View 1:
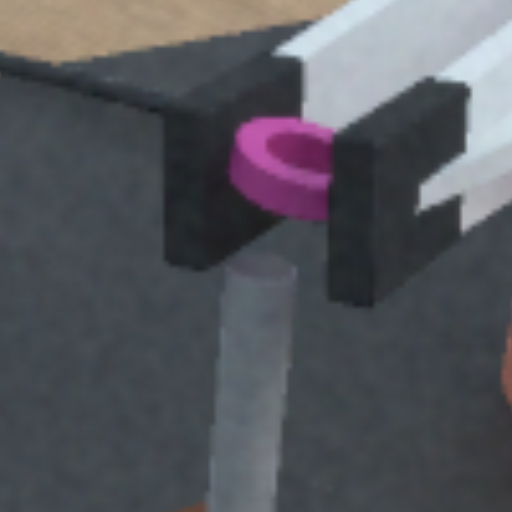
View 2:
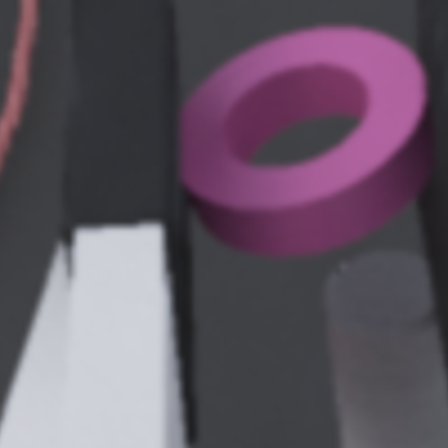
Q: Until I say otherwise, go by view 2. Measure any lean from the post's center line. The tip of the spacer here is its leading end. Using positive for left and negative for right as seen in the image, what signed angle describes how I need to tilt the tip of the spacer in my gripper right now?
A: 10°
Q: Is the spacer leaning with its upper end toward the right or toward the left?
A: Its upper end is leaning toward the left.
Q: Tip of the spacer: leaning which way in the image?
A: Right
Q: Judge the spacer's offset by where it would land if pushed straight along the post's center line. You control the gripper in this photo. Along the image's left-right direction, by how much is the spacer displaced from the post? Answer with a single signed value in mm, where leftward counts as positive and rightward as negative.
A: +3.7 mm
